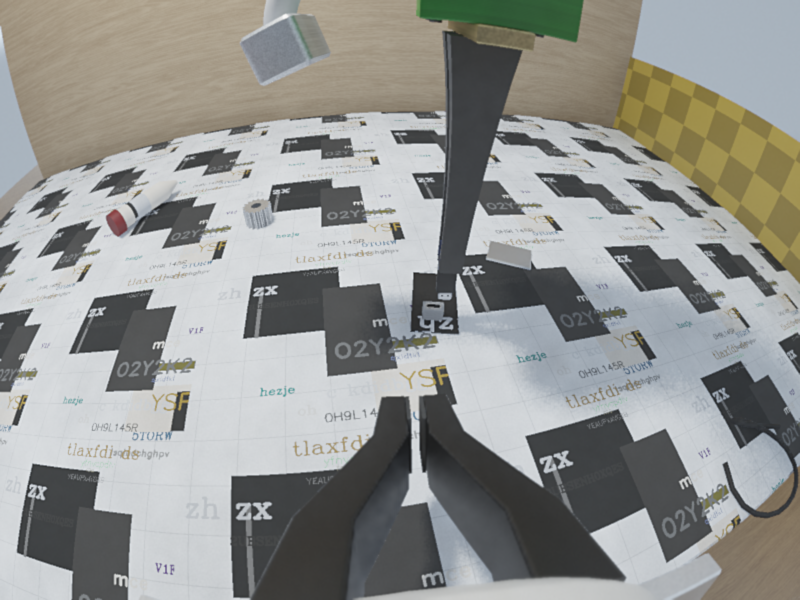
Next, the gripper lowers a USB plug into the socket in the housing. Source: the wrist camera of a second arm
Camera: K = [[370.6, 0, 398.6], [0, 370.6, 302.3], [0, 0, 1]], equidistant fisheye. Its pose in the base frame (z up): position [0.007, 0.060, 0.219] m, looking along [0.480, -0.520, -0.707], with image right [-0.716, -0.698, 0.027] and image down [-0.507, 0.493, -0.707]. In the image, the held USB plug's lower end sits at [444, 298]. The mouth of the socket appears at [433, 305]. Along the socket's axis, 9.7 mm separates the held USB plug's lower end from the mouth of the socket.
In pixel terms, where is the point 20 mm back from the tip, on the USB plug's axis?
[447, 273]
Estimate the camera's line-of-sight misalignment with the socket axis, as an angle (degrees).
45°
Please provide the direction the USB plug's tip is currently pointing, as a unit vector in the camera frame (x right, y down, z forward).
[0.01, 0.70, 0.72]
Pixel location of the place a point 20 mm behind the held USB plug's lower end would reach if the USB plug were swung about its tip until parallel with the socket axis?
[448, 273]
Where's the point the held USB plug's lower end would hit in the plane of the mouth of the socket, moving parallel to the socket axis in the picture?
[442, 309]
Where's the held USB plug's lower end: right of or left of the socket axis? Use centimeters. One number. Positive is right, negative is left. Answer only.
0.62
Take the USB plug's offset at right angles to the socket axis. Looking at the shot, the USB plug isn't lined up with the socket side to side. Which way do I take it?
Left
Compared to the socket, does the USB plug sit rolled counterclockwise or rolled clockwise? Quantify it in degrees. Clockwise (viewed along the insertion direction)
counterclockwise, 2°
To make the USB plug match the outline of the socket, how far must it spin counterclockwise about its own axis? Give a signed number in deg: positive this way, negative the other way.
-2
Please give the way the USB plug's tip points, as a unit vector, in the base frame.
[-0.01, -0.03, -1.00]
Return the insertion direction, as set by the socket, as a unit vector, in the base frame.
[0.00, 0.00, -1.00]
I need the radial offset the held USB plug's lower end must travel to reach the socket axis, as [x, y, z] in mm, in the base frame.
[6.0, 2.2, 0.0]
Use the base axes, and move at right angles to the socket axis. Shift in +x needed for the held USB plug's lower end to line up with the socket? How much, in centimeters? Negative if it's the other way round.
0.60
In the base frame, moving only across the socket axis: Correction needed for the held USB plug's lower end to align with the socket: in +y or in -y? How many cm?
+y, 0.22 cm
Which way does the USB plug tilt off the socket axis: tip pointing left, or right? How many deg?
right, 2°
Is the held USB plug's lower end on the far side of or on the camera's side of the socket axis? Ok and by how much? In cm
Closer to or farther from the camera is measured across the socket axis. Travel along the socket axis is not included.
camera's side, 0.16 cm
